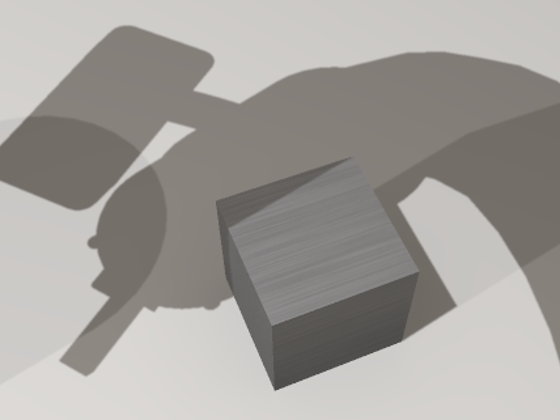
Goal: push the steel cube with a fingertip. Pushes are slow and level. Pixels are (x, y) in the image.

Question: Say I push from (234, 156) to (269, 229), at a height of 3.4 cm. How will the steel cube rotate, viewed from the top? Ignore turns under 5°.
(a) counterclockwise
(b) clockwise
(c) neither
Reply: a
